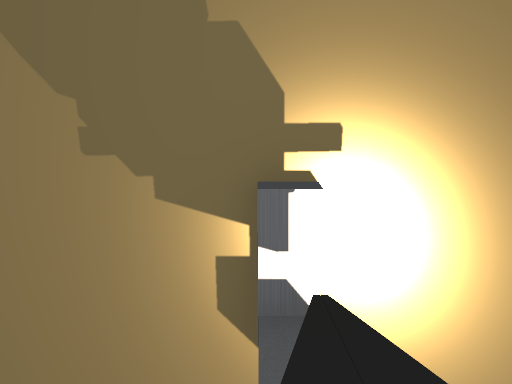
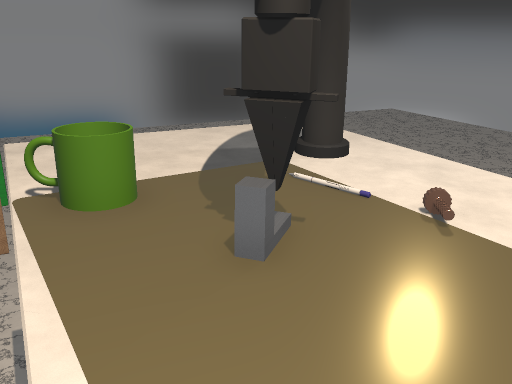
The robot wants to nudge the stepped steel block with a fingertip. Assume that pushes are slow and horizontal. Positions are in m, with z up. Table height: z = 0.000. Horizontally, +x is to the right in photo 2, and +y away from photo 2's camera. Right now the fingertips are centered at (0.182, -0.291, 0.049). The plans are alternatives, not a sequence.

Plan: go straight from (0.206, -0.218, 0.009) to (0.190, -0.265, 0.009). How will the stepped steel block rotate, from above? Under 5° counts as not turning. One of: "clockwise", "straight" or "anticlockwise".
straight

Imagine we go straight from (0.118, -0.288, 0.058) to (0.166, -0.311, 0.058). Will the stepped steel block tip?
Yes

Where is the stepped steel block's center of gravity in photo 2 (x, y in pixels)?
(259, 221)
